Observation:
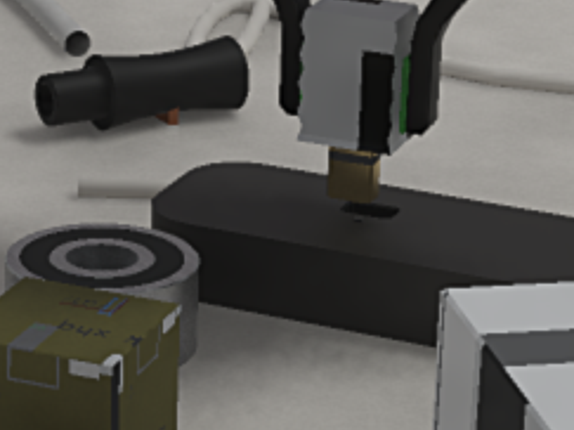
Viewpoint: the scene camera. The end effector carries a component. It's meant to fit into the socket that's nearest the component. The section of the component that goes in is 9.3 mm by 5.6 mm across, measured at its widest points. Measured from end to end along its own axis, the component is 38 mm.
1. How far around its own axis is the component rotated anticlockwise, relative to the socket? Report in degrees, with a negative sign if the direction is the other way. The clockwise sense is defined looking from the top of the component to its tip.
1
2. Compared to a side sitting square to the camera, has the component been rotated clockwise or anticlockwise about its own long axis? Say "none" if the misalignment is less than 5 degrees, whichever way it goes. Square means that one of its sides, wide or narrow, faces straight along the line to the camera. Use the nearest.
Clockwise
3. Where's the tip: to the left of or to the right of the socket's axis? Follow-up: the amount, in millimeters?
4 mm left
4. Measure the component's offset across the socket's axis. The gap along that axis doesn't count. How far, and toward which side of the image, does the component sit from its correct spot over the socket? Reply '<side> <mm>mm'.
left 4mm
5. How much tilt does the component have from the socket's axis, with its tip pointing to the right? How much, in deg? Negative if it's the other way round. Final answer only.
0
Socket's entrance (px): (370, 209)
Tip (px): (352, 196)
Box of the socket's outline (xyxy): [339, 200, 400, 218]
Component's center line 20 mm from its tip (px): (357, 98)
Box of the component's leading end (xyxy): [326, 188, 378, 204]
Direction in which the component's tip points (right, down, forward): [-0.02, 0.92, 0.38]
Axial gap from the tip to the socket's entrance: 3 mm
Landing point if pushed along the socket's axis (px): (351, 211)
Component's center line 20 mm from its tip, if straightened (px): (357, 98)
